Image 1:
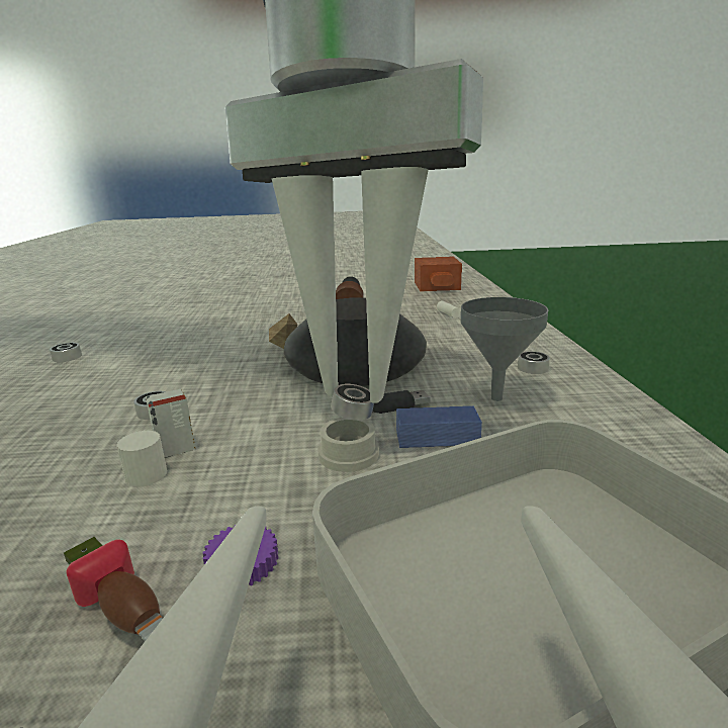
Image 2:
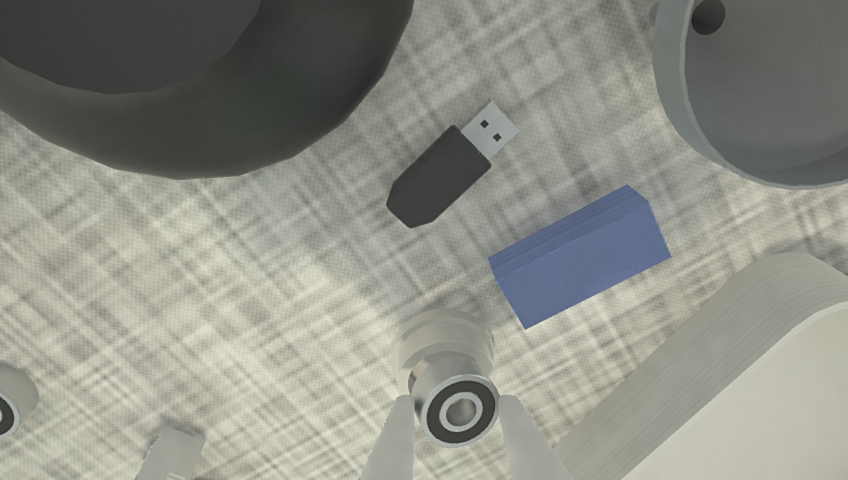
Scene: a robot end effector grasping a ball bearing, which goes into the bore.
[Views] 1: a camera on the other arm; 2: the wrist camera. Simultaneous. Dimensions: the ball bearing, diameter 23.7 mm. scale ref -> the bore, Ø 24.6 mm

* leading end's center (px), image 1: (351, 409)
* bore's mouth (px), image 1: (347, 429)
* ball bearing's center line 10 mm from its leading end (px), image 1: (354, 393)
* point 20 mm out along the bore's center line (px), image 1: (346, 398)
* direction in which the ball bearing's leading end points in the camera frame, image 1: [-0.20, 0.90, 0.38]
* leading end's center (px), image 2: (450, 392)
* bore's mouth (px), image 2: (446, 383)
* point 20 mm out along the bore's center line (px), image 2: (453, 428)
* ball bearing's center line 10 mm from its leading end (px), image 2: (461, 411)
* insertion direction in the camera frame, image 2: [-0.05, -0.41, 0.91]
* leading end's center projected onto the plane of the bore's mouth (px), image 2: (446, 369)
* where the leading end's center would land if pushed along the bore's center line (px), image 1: (352, 425)

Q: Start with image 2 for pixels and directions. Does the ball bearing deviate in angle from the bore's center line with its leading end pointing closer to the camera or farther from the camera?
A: farther

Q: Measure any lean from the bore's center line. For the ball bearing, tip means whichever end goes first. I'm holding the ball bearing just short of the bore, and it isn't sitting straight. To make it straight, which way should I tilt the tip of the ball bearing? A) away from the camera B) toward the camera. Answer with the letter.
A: B

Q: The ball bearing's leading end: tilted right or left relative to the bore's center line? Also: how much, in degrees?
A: left, 13°

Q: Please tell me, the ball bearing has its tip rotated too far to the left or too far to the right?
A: Too far to the left.

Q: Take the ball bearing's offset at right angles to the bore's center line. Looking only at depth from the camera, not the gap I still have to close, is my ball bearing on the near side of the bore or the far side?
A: It's on the near side.

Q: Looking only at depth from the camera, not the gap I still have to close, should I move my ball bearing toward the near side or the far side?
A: Toward the far side.

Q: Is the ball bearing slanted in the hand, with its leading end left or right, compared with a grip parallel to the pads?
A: left

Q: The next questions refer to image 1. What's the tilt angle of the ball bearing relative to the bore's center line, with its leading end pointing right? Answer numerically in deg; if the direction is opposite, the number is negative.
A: -13
